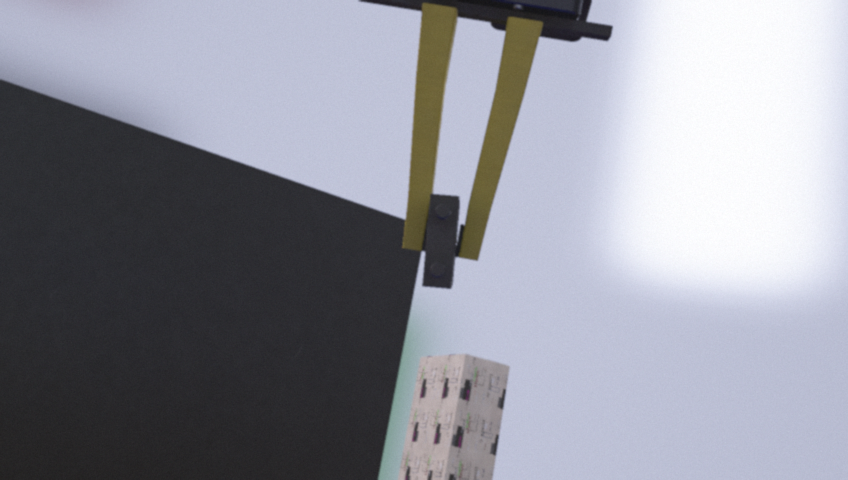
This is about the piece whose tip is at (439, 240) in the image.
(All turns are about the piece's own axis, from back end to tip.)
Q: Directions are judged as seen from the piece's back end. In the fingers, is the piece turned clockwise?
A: yes

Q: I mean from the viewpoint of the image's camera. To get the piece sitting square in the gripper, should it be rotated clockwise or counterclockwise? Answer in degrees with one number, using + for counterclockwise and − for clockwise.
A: -5
